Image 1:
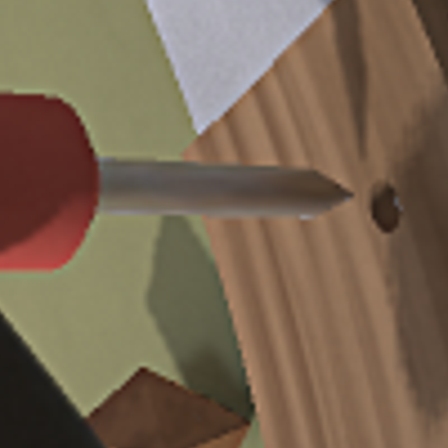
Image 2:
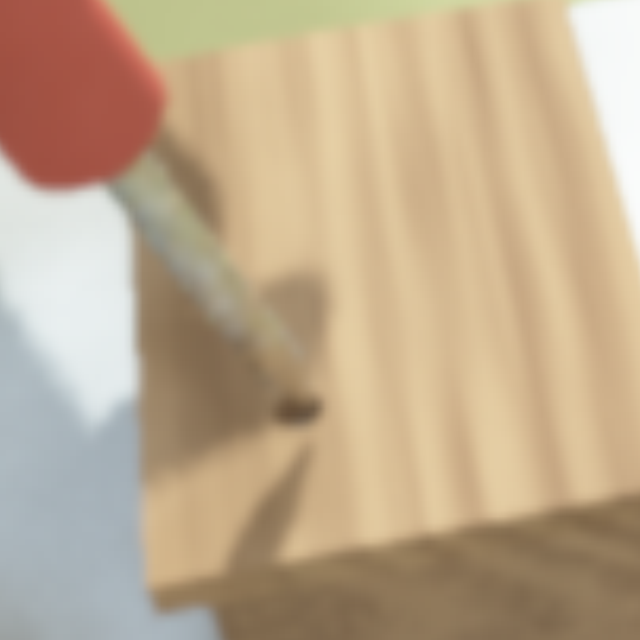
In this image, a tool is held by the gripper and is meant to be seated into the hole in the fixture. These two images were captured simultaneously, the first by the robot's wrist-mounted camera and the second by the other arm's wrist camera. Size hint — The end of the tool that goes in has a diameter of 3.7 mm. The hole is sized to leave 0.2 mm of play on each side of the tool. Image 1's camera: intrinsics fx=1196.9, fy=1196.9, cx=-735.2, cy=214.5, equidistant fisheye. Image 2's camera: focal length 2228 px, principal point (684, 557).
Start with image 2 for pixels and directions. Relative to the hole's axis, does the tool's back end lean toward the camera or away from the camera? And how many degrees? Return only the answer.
Toward, 6 degrees
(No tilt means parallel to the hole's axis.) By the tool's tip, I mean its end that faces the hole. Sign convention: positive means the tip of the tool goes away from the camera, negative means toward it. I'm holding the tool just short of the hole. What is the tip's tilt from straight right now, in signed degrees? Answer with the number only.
6
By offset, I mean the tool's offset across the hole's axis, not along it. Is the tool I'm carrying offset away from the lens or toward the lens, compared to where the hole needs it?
It's offset toward the lens.
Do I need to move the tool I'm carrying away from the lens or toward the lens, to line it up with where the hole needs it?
I need to move it away from the lens.
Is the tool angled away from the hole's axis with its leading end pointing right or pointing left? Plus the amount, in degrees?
Right, 16 degrees
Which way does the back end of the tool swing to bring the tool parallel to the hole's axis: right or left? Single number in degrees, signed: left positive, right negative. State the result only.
-16
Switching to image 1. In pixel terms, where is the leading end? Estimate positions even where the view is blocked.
(351, 195)
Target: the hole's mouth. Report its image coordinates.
(384, 206)
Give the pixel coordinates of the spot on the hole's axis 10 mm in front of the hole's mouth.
(294, 233)
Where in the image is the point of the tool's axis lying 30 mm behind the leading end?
(80, 184)
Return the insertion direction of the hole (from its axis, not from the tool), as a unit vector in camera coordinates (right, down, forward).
[0.95, -0.20, -0.23]
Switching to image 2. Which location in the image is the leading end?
(311, 403)
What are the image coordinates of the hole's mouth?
(297, 409)
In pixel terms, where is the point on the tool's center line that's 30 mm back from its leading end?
(112, 154)
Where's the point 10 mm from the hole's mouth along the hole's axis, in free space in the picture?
(271, 313)
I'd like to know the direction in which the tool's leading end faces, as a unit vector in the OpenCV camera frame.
[0.30, 0.49, 0.82]
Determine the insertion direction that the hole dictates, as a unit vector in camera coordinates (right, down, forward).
[0.07, 0.67, 0.74]
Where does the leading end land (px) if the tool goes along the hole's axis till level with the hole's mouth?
(316, 421)
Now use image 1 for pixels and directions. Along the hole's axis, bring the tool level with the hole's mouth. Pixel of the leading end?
(368, 190)
